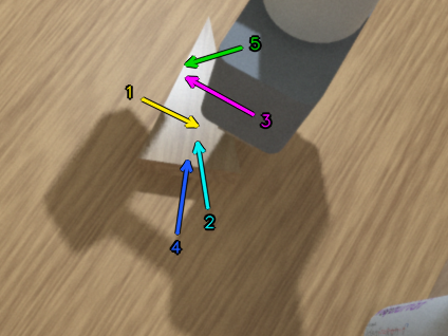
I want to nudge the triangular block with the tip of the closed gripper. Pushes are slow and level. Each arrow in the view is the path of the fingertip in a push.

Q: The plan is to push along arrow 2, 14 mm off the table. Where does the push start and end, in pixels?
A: From [207, 207] to [197, 143]

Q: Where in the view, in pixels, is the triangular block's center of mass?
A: [193, 120]

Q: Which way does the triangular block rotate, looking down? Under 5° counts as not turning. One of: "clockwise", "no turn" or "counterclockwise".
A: no turn
